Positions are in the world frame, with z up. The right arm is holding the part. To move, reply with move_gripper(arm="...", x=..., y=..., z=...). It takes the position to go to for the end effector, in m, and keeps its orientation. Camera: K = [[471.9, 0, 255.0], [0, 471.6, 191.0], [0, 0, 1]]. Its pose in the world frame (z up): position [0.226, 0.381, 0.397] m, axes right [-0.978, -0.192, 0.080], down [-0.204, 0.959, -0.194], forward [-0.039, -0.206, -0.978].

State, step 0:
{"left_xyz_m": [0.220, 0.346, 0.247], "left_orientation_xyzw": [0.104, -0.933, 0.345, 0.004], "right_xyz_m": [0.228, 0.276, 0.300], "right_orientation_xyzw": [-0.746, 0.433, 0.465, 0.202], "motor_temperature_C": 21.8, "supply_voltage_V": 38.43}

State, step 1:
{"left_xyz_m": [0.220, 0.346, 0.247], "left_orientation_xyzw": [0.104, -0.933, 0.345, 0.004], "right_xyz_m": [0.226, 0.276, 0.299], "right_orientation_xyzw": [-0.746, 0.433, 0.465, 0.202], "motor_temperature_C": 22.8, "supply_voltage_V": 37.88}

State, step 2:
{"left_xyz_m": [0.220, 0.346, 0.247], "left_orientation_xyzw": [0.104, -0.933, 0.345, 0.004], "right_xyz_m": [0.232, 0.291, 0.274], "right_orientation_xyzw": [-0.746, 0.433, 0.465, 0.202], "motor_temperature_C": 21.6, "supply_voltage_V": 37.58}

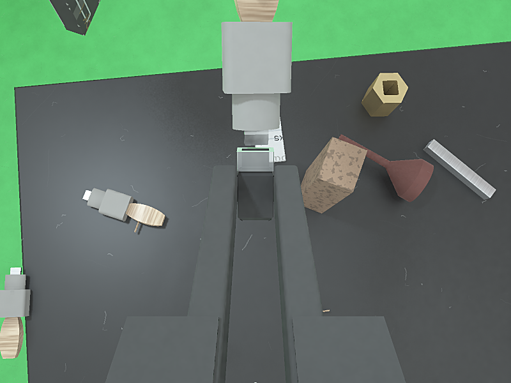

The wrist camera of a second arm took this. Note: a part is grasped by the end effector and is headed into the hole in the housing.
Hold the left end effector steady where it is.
move_gripper(arm="left", x=0.220, y=0.346, z=0.247)
